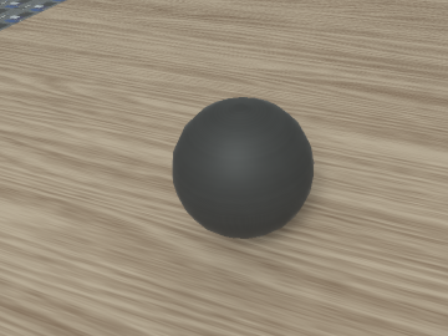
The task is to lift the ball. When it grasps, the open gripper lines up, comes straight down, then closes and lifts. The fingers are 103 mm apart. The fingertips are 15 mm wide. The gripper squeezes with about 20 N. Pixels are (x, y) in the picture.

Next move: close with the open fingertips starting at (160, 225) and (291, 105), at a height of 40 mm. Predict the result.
It's held firmly, and lifts cleanly.
